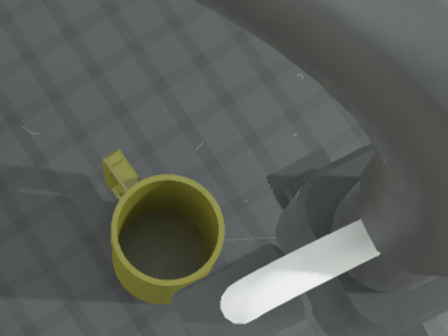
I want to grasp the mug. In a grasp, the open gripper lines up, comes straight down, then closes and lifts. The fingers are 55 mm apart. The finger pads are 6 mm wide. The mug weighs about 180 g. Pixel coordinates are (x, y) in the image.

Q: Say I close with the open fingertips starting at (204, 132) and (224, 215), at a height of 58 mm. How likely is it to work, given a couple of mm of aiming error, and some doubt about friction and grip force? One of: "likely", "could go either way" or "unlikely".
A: unlikely
